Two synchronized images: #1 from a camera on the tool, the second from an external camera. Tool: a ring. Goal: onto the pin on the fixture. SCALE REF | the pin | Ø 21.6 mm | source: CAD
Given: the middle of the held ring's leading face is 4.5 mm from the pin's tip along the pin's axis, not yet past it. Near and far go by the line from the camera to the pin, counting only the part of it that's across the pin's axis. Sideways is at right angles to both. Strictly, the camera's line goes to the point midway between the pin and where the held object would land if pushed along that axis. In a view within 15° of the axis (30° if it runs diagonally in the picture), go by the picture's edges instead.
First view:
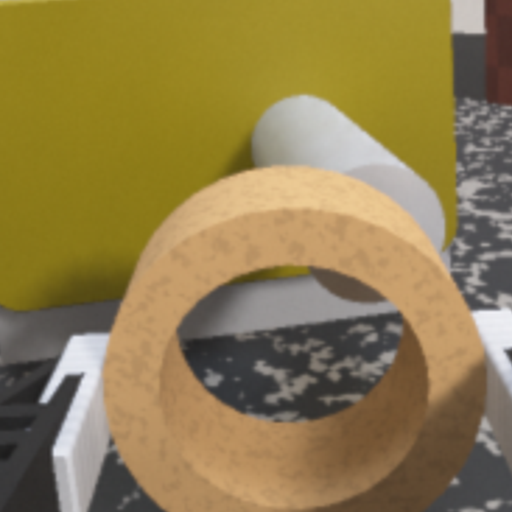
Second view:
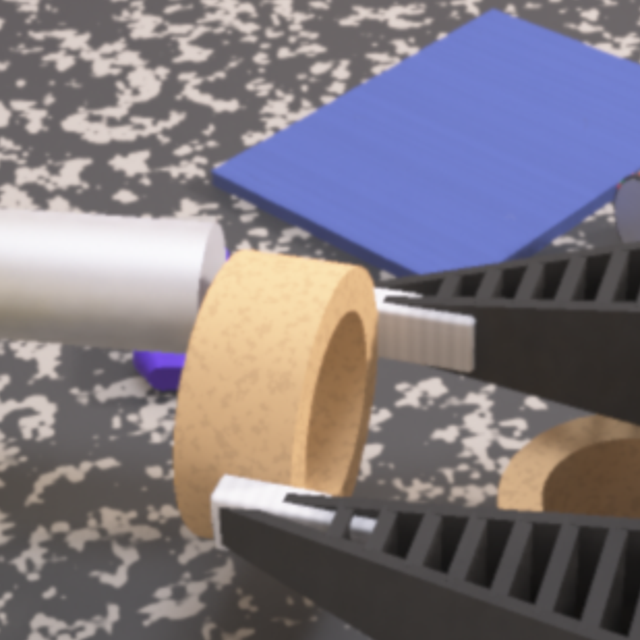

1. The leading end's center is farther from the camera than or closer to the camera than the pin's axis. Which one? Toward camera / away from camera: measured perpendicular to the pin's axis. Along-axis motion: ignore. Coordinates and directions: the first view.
Farther
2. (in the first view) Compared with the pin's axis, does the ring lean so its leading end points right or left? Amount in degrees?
Right, 7°
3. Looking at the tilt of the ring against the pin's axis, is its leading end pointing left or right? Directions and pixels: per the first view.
Right
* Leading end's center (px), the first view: [288, 321]
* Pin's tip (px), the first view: [374, 235]
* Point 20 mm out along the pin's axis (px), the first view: [418, 289]
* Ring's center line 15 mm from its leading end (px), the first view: [292, 375]
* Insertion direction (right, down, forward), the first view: [-0.12, -0.22, 0.97]
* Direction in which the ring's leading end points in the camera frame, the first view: [0.02, -0.22, 0.97]
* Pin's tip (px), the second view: [212, 289]
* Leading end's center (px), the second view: [224, 392]
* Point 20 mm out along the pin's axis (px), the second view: [334, 299]
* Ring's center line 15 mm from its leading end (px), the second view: [314, 408]
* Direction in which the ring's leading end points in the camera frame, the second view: [-0.93, -0.15, 0.34]
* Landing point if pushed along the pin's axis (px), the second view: [197, 390]
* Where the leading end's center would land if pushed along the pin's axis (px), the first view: [283, 308]
